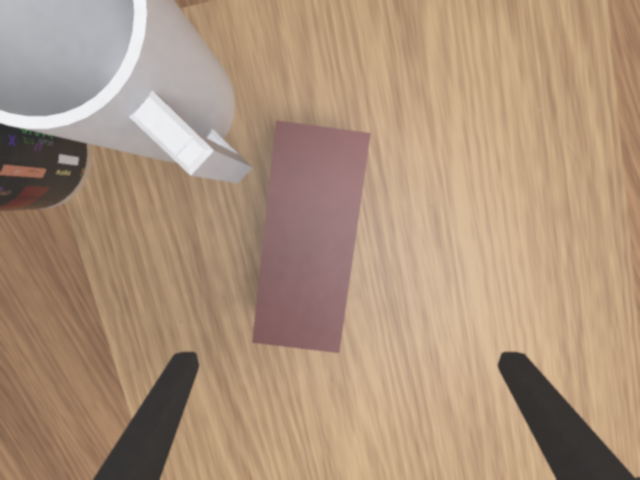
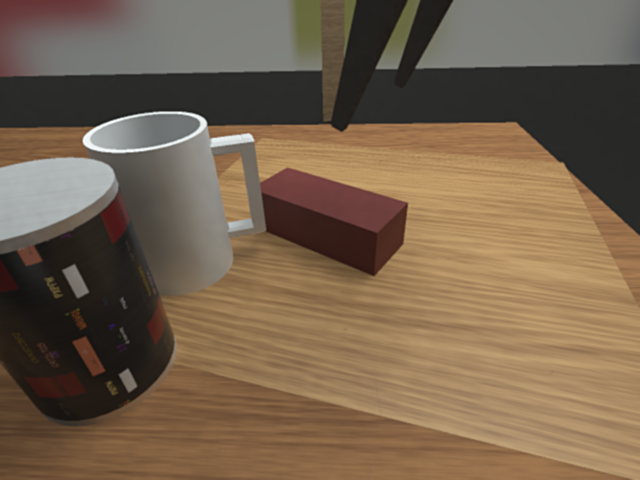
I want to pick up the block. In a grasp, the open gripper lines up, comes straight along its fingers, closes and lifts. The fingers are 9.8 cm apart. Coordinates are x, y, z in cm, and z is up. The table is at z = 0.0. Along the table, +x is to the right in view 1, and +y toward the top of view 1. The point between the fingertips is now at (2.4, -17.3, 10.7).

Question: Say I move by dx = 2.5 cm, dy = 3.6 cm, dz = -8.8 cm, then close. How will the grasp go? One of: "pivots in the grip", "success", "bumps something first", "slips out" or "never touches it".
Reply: bumps something first
